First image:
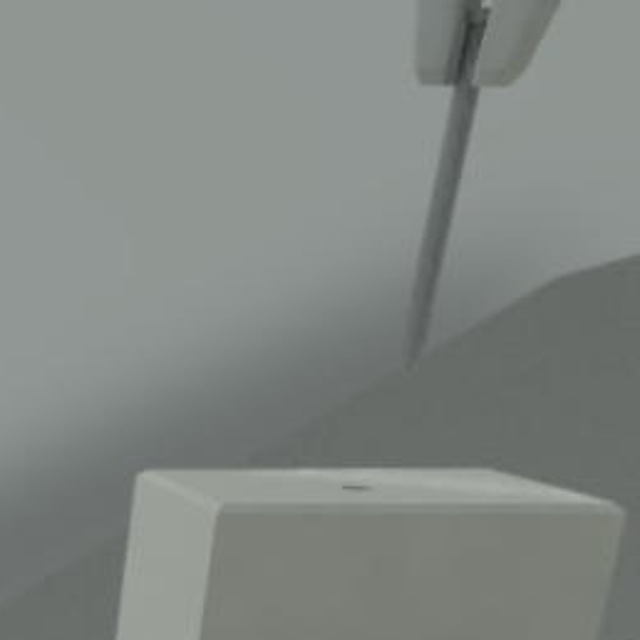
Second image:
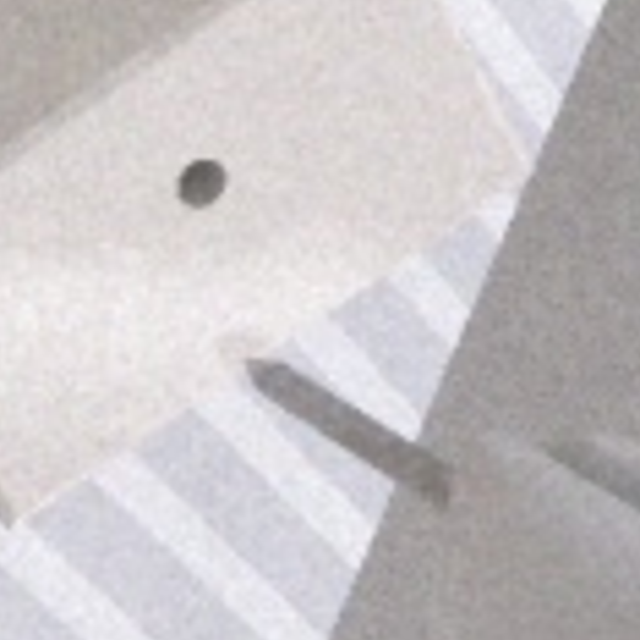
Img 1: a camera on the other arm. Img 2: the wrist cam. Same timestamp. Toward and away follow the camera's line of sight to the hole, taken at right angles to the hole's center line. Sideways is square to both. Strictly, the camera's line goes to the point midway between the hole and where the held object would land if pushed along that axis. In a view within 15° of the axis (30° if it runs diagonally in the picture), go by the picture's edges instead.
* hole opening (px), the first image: (358, 488)
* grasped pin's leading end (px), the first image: (405, 379)
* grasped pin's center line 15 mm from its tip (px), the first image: (444, 194)
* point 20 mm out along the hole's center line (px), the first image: (400, 242)
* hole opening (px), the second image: (201, 183)
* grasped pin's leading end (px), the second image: (246, 361)
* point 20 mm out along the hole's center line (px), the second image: (416, 313)
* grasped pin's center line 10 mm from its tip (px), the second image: (347, 426)
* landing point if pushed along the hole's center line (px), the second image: (162, 304)
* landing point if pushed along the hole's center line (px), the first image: (387, 479)
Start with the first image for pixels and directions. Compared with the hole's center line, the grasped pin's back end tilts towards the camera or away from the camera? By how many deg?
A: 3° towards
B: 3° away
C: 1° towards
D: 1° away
A
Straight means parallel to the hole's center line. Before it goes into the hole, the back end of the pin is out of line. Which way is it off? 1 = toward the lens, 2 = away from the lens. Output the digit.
1
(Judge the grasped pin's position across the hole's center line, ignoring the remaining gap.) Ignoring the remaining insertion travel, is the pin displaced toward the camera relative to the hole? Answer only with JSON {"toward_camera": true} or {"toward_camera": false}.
{"toward_camera": false}
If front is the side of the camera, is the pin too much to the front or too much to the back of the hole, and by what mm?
Too much to the back, 6.1 mm.
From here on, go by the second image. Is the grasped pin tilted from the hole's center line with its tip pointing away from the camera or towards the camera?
away
